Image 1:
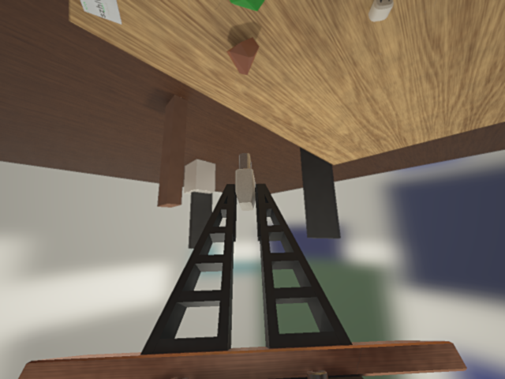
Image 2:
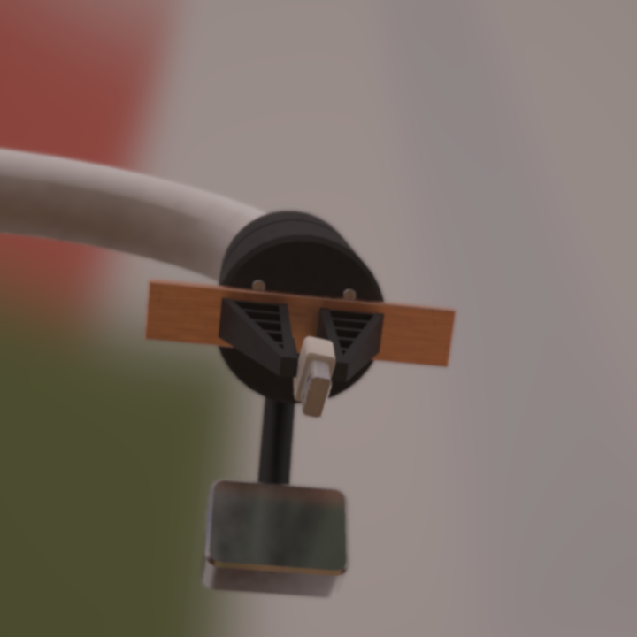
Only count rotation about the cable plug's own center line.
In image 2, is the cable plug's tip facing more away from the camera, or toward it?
Toward
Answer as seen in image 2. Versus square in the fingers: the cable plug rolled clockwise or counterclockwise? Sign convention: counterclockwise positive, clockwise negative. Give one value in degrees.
-7
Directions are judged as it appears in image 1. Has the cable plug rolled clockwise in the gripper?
No
